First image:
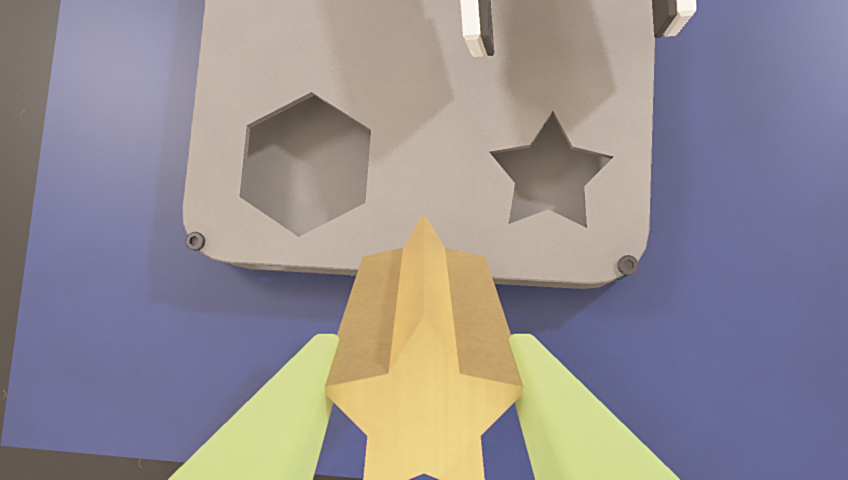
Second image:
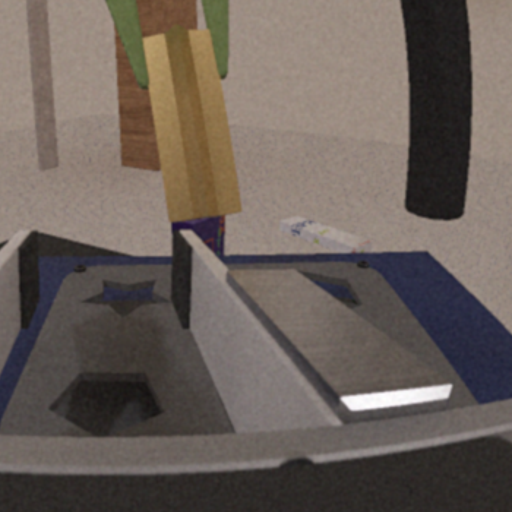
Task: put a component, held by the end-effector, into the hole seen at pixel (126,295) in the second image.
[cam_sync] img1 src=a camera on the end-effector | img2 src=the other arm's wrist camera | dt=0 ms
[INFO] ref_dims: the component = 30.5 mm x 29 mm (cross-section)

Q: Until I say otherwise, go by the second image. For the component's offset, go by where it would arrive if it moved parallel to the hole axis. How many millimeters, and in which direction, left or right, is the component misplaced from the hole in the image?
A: 31 mm, right
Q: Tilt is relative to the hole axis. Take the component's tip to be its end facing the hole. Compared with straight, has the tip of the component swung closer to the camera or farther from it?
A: closer
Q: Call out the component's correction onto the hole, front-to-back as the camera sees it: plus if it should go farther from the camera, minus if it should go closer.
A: -31 mm
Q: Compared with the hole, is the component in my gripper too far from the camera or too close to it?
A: It's too far from the camera.
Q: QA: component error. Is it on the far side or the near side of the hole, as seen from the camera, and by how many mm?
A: Far side, 31 mm
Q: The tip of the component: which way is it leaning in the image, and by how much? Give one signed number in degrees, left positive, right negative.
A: -7°
